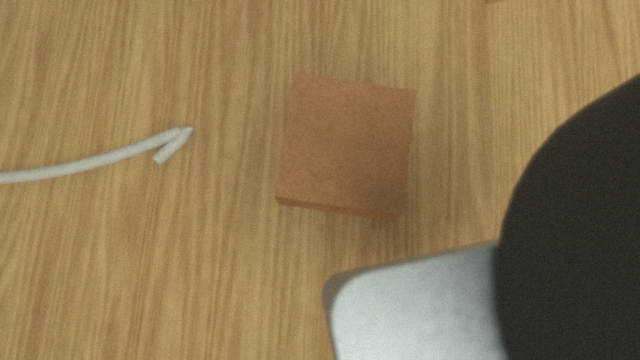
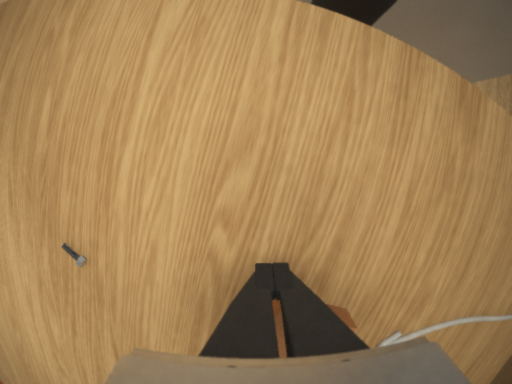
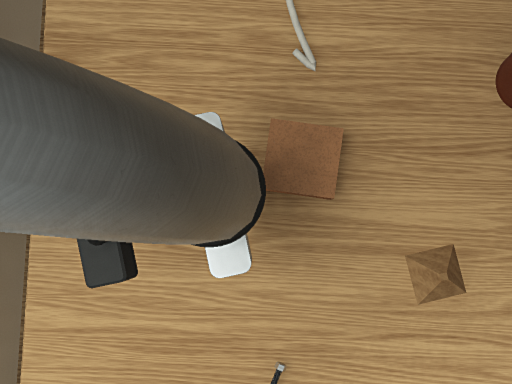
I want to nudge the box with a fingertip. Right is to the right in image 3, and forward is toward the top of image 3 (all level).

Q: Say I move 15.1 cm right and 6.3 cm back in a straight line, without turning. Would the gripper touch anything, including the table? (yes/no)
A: no
